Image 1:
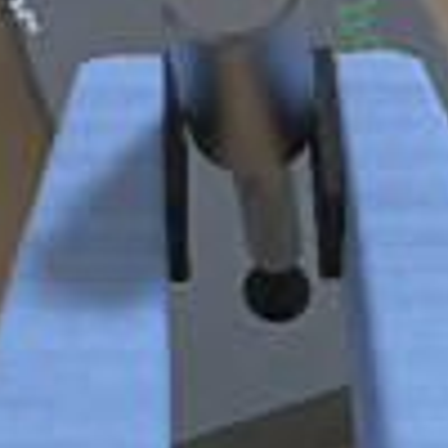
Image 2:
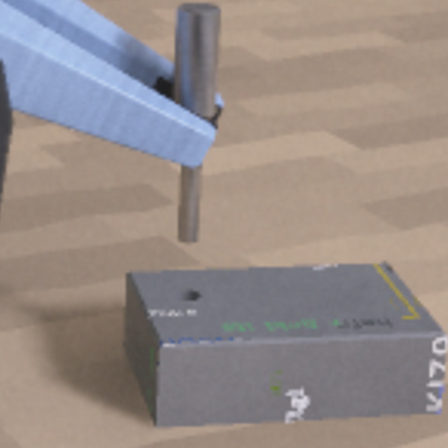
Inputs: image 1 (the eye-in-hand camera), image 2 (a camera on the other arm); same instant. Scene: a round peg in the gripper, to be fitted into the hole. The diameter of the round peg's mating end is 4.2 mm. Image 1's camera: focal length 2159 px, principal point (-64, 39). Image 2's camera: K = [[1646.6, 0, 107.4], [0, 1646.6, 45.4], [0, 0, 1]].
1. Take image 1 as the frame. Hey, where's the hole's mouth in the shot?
(276, 290)
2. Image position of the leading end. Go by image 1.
(275, 246)
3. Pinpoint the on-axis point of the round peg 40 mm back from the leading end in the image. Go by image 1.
(235, 23)
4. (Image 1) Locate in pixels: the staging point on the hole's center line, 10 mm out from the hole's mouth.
(275, 248)
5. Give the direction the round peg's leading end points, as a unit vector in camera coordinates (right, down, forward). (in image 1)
[0.20, 0.42, 0.89]
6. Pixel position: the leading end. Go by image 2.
(187, 239)
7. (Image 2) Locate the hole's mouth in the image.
(187, 295)
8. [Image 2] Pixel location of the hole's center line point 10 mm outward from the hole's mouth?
(189, 248)
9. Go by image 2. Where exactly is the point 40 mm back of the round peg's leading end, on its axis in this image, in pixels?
(197, 40)
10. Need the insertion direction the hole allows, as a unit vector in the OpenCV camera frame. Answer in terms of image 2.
[-0.04, 0.96, 0.27]
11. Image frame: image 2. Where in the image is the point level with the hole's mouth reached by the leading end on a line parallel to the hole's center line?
(184, 295)
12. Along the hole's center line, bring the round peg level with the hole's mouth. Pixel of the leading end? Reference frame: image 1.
(276, 296)
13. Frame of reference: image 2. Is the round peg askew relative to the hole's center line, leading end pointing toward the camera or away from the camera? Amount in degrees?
toward, 3 degrees
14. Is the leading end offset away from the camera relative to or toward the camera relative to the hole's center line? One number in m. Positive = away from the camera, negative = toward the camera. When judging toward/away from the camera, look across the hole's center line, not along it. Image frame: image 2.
0.0001
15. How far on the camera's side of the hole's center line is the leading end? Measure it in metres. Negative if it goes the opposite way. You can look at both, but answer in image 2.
-0.0001
